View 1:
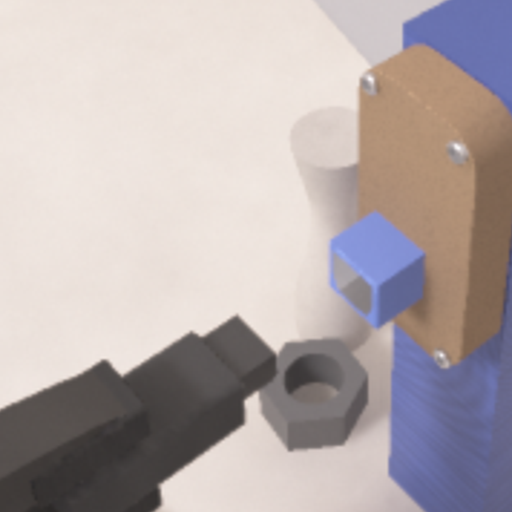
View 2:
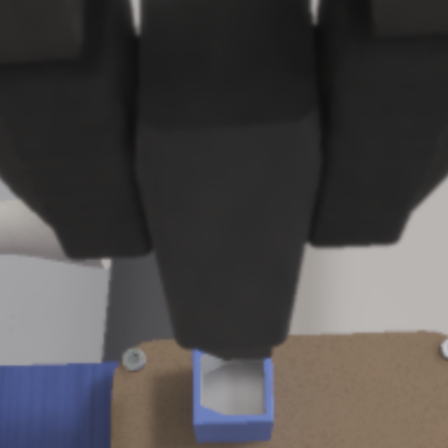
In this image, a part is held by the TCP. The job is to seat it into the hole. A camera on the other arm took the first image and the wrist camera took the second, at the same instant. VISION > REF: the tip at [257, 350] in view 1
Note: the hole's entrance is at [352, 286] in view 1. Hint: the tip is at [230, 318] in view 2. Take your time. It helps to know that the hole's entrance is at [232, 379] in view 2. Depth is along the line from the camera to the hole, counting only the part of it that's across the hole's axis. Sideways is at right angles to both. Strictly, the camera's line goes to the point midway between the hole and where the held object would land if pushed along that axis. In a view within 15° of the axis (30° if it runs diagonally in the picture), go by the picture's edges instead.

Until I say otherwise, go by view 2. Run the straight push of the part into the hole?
Yes. It's lined up and straight, so guide it straight in.
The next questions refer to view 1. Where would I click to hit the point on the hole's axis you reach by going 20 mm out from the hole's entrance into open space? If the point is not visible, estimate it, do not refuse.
[286, 330]
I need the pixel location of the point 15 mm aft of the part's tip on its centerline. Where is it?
[203, 387]
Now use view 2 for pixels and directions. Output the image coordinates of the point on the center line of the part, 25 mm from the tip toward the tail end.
[229, 229]
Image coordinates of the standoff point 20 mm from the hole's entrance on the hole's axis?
[231, 339]
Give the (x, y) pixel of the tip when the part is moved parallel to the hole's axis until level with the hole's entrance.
[232, 379]
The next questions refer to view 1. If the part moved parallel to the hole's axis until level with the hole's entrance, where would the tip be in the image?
[352, 286]
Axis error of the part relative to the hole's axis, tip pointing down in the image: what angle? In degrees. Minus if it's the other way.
0
